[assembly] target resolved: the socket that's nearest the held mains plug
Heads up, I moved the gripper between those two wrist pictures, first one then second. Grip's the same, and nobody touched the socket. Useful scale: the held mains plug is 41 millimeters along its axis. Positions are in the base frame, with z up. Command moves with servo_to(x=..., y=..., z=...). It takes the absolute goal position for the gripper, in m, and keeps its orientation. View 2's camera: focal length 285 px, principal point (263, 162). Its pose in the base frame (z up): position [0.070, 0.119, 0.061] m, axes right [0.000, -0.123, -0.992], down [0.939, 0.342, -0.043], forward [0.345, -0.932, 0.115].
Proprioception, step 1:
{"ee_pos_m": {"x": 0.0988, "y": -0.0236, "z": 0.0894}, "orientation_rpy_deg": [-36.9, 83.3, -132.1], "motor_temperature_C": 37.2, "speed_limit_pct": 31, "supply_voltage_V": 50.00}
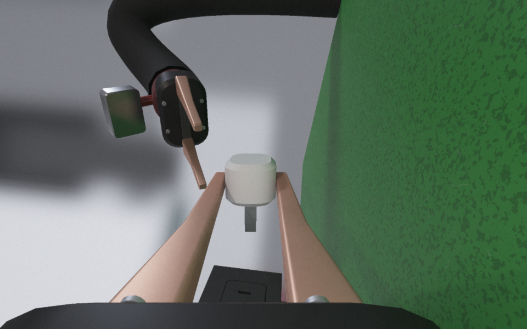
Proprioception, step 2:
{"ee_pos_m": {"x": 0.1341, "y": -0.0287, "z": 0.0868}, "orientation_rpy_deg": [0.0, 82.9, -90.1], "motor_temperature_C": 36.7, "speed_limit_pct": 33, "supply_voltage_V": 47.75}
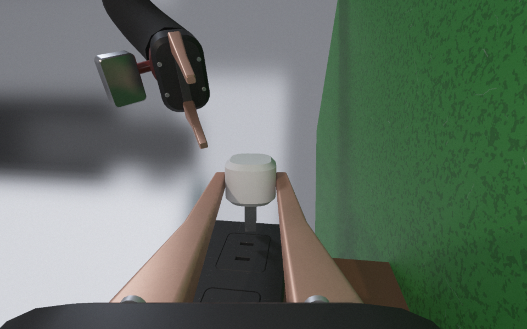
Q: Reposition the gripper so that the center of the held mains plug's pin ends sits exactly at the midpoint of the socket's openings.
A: servo_to(x=0.1408, y=-0.0146, z=0.0878)

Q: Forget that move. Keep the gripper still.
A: servo_to(x=0.1341, y=-0.0287, z=0.0868)

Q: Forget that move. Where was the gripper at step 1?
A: {"x": 0.0988, "y": -0.0236, "z": 0.0894}
